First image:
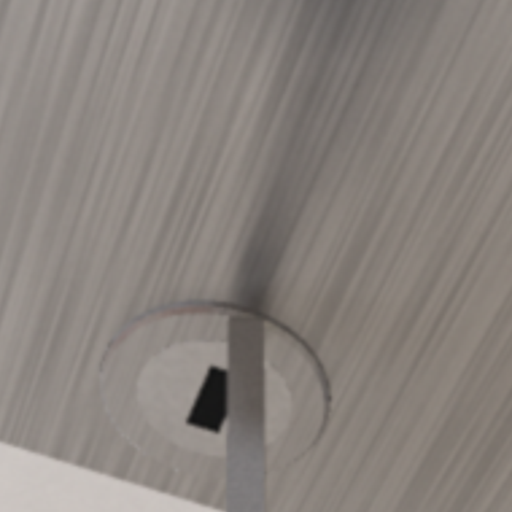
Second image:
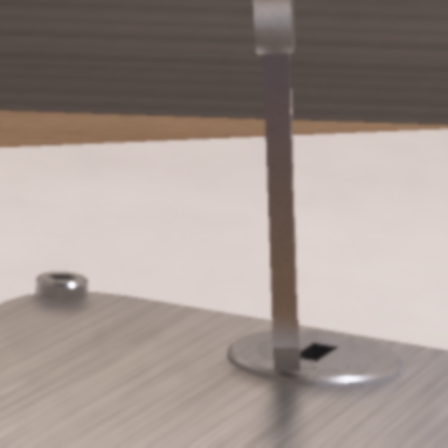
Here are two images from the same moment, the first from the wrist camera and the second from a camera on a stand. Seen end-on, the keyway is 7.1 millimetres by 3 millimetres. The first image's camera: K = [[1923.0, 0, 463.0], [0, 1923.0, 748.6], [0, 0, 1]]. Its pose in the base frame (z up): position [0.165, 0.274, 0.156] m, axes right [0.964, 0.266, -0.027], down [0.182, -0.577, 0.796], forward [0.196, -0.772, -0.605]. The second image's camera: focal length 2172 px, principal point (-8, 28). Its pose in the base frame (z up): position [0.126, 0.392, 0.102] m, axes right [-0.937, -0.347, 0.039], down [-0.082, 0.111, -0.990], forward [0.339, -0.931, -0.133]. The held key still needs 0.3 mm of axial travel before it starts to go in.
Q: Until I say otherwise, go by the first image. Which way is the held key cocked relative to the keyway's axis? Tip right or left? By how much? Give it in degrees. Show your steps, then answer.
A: Tip at (247, 326)
10 mm back along its center line: (246, 418)
If it were straight, that would be at (234, 412)
The difference has a component of 13.0 px right
At about 13.19 px/mm, that's 13.0 / 13.19 = 1.0 mm
Its rear end leans asin(1.0 / 10) = 6° that way, so its tip points left
Final answer: left, 6°
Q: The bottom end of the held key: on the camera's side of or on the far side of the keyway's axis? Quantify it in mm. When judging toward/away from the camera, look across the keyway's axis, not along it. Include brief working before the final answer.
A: The first image: tip at (247, 326), keyway at (214, 399)
The second image: tip at (287, 368), keyway at (315, 352)
Let g be the gap along the axis, d the offset away from the first image's camera, and s the offset to the right in the first image
s ≈ 1.7 mm
In the first image it looks -6.1 mm out along the axis: 0.69 g + 0.73 d - 0.01 s = -6.1
In the second image it looks -1.9 mm out along the axis: 0.96 g + 0.27 d + 0.03 s = -1.9
Solving: g = 0.4 mm, d = -8.7 mm
Final answer: camera's side, 8.7 mm
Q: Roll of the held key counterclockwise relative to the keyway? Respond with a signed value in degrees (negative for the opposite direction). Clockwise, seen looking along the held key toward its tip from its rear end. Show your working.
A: Across its tip, its midline runs from (230, 326) to (264, 326)
Matched to the keyway, that would run from (230, 321) to (263, 330)
So it's rolled about 20° counterclockwise
Final answer: 20
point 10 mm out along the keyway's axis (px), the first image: (201, 485)
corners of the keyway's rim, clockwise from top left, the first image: (210, 364), (245, 375), (218, 433), (184, 422)
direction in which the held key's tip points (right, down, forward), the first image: [-0.06, -0.83, 0.55]
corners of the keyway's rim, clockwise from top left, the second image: (291, 357), (313, 342), (339, 347), (316, 362)
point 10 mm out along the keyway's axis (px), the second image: (320, 263)
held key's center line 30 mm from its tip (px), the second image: (277, 86)
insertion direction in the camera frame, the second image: [-0.04, 0.99, 0.13]
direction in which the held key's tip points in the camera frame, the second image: [0.04, 1.00, 0.06]
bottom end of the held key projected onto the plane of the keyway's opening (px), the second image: (287, 371)
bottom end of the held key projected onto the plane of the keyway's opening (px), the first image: (247, 323)
